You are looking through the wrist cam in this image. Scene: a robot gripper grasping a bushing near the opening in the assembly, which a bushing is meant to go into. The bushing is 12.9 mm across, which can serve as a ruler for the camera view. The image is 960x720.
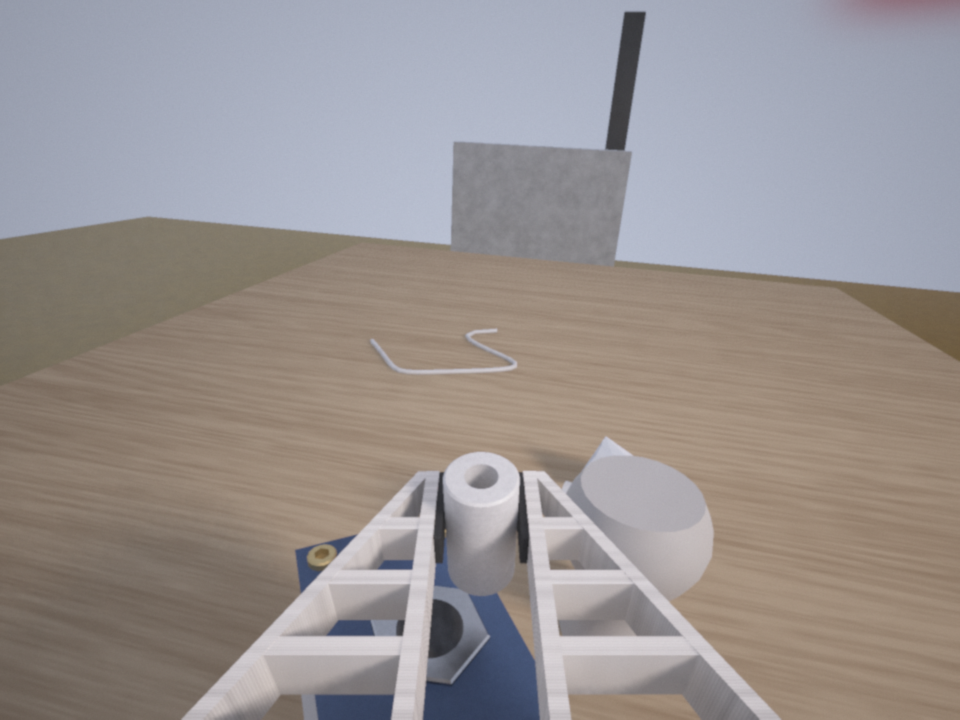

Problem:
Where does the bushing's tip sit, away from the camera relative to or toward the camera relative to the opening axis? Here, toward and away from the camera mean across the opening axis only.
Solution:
Away

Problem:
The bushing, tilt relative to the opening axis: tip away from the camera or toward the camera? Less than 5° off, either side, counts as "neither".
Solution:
Away
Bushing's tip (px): (481, 565)
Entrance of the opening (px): (430, 626)
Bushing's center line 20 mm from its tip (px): (481, 491)
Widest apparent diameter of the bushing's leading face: 67 px
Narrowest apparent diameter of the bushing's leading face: 57 px
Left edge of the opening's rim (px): (396, 626)
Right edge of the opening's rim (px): (463, 627)
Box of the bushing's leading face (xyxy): [448, 538, 514, 595]
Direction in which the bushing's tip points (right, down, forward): [0.00, 0.85, 0.53]
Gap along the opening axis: 14 mm
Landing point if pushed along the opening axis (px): (477, 615)
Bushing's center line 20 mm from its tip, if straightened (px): (487, 480)
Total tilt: 8°
